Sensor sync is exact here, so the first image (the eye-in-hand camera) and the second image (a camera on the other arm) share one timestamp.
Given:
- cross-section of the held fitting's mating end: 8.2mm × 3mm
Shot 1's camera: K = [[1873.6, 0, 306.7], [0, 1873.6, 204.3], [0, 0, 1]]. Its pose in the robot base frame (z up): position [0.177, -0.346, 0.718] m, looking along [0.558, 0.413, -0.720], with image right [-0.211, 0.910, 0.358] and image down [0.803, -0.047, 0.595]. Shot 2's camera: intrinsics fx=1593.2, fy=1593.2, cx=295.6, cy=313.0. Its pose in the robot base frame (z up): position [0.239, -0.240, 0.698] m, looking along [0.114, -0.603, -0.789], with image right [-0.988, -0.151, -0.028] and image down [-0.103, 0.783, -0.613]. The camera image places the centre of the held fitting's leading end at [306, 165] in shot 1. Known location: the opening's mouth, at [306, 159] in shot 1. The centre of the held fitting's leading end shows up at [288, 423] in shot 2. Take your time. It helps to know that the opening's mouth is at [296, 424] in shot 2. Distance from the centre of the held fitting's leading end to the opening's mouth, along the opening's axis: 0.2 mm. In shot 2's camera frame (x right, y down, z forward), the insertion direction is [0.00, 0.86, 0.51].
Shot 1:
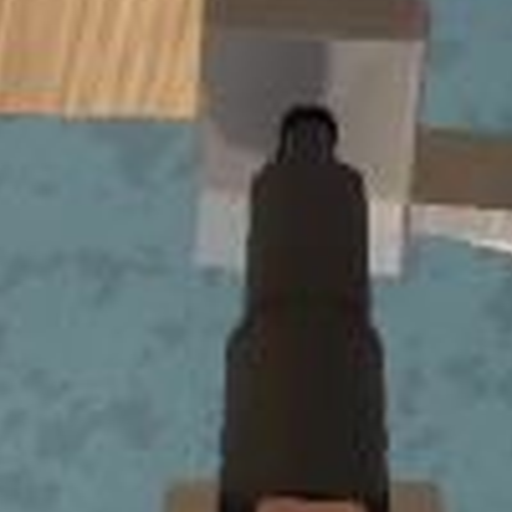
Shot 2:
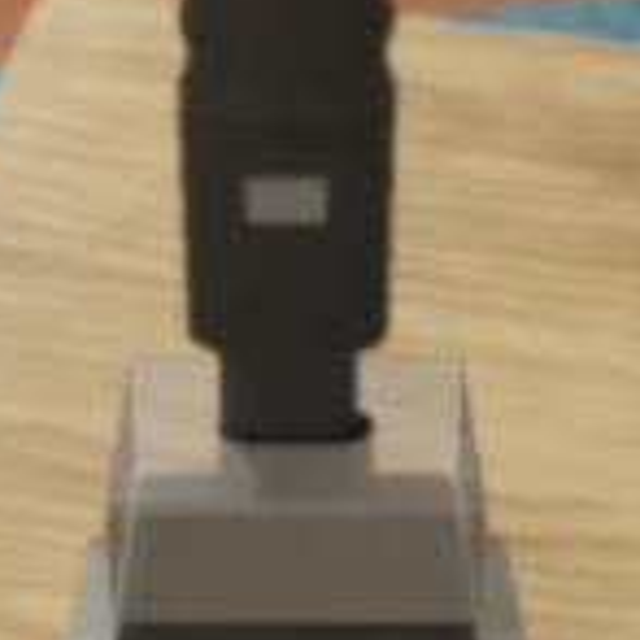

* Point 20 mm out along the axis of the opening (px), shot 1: [305, 343]
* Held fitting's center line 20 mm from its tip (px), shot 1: [304, 350]
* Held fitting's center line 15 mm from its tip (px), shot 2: [287, 192]
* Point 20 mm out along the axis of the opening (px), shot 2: [296, 109]
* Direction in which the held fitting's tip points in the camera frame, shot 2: [0.00, 0.86, 0.51]
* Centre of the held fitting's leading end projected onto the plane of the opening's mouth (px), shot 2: [288, 425]
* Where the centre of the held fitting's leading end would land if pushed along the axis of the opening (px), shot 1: [306, 164]
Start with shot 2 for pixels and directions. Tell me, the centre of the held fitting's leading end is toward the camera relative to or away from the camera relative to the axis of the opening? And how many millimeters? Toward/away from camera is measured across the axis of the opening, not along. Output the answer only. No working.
0.0 mm
